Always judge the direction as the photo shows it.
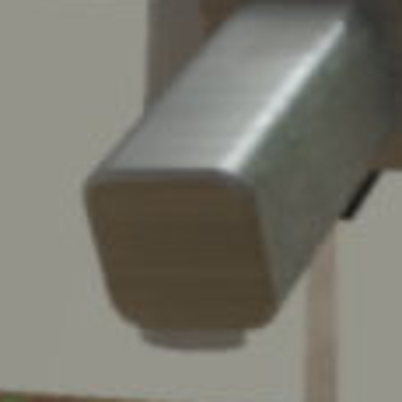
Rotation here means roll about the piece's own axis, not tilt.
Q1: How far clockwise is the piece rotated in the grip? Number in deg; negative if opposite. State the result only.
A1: -11
